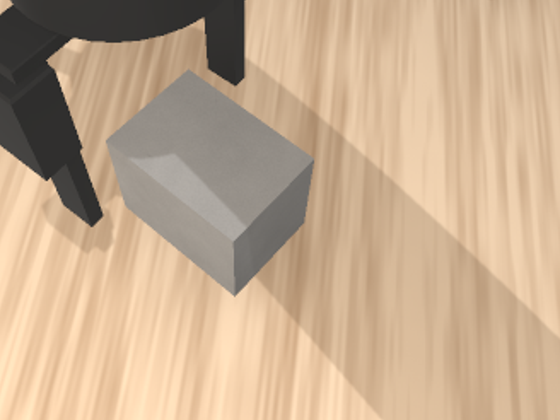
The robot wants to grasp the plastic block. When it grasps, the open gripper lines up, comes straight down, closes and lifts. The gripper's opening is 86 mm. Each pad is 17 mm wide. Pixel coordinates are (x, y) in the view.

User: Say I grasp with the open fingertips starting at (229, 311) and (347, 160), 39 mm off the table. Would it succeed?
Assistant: No
